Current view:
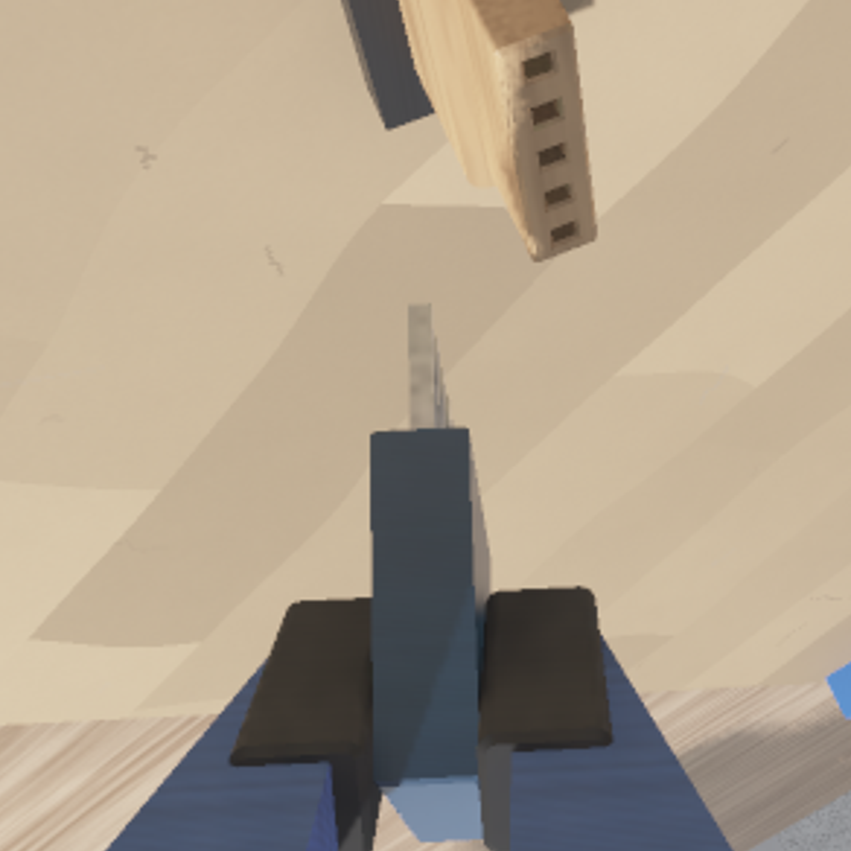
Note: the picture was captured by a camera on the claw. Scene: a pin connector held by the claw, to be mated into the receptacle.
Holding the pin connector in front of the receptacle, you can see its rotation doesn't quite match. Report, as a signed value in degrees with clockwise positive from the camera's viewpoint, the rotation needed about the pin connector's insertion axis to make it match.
-3 degrees
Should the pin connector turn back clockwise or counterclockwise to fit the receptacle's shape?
counterclockwise
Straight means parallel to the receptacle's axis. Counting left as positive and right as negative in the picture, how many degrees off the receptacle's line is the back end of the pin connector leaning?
20°
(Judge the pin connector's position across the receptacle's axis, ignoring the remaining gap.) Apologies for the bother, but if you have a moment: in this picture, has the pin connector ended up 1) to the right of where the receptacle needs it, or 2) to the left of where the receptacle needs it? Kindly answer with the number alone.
2
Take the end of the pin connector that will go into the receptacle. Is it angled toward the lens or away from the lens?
Toward the lens
